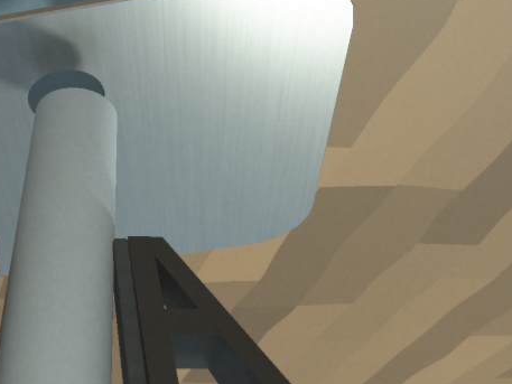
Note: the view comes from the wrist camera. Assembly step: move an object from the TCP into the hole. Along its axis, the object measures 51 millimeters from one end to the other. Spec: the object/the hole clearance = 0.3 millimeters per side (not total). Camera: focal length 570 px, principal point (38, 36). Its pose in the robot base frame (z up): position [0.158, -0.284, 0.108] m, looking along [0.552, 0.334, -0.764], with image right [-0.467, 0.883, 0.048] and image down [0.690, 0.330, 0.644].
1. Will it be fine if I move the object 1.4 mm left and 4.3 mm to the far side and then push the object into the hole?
No. Swing the object's tail end 9.7° right, pivoting on its tip. Then make that move, and slide it straight in.
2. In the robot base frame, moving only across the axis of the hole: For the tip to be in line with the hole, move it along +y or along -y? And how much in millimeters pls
+y, 1.3 mm
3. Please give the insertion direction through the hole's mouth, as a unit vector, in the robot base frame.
[0.00, 0.00, -1.00]
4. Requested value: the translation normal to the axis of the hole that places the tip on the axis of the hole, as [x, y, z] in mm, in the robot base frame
[4.3, 1.3, 0.0]
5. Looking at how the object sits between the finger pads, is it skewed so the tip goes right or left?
Right
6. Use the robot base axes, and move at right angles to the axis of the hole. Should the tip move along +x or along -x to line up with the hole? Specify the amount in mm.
+x, 4.3 mm
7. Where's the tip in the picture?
(76, 116)
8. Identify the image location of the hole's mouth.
(66, 97)
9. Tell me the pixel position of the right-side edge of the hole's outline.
(104, 93)
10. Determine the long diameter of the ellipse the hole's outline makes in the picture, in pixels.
77 px
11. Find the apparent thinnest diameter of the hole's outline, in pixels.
53 px
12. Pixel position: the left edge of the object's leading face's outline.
(35, 115)
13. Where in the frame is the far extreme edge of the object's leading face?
(79, 142)
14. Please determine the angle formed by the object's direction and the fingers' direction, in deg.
7.6°
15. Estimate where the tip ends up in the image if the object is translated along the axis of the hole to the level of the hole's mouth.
(71, 81)
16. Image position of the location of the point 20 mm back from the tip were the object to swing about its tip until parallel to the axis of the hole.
(88, 212)
